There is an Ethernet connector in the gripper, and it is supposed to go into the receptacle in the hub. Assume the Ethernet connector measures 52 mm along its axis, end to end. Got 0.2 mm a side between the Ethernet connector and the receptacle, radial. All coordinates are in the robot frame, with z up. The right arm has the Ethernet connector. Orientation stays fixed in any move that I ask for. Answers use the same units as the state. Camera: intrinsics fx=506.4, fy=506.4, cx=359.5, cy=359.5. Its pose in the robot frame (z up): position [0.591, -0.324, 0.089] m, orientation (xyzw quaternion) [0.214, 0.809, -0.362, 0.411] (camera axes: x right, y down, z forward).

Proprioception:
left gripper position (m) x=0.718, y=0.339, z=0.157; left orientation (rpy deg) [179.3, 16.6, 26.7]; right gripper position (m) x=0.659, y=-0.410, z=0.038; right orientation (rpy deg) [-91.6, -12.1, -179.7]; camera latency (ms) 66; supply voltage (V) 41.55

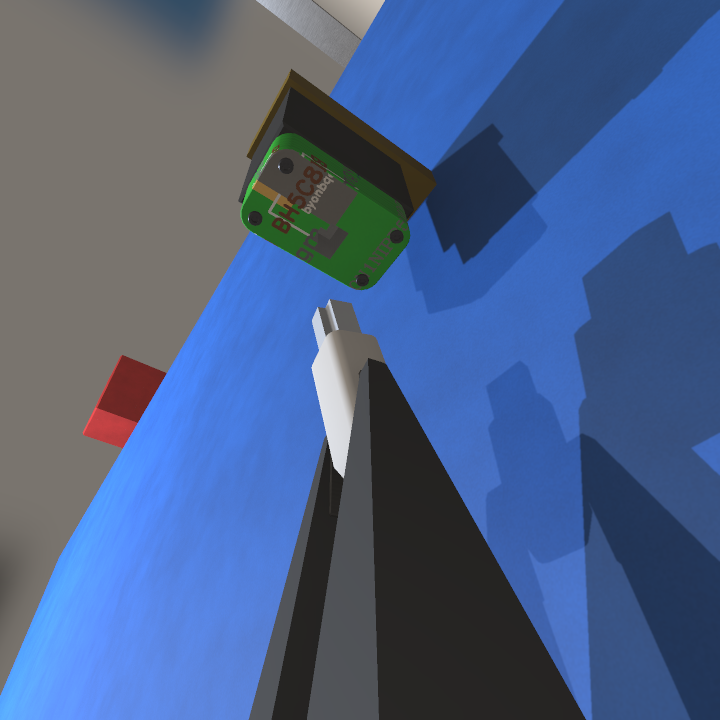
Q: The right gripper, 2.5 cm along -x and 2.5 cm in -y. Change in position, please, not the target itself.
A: x=-0.025, y=-0.025, z=0.000
